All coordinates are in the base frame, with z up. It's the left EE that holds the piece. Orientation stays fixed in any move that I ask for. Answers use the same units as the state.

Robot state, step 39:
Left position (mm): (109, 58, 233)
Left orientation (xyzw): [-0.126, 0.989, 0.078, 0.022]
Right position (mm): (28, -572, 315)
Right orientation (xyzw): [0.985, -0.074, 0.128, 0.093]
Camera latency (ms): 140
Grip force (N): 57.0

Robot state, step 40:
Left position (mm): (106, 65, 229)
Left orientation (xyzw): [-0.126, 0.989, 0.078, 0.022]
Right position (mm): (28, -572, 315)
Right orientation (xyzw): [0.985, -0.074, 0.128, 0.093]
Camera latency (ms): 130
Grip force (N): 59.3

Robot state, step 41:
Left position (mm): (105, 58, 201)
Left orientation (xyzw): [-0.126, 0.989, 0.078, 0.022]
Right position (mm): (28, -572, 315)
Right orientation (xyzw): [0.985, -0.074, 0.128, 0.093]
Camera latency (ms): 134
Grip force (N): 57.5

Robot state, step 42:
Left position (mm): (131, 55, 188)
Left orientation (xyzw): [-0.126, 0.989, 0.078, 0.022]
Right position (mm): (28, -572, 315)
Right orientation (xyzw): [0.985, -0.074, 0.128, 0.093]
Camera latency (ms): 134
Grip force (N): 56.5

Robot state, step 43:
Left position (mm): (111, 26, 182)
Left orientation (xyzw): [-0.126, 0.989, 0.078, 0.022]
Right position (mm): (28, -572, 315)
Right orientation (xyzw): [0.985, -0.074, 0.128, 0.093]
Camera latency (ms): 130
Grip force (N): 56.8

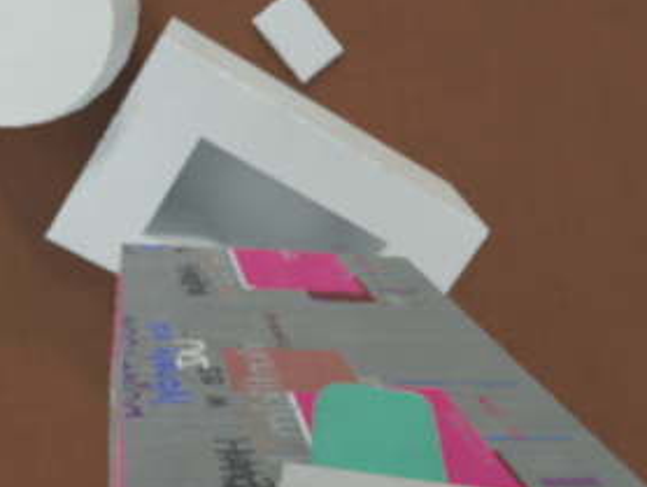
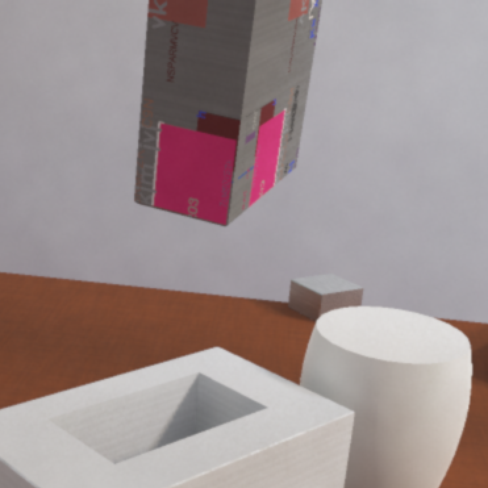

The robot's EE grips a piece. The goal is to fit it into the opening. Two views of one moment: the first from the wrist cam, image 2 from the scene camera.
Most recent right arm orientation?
[0.985, -0.074, 0.128, 0.093]
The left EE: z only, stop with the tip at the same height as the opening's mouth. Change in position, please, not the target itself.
(0, 0, -69)
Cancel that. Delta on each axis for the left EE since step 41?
(6, -32, -19)
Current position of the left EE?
(111, 26, 182)
